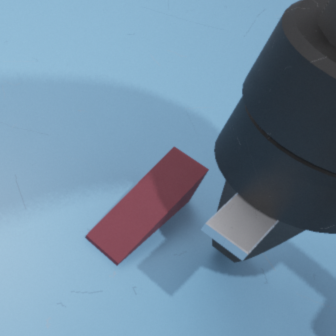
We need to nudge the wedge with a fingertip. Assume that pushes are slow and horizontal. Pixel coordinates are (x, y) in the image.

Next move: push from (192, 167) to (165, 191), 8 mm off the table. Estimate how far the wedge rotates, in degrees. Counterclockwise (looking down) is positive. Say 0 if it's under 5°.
0
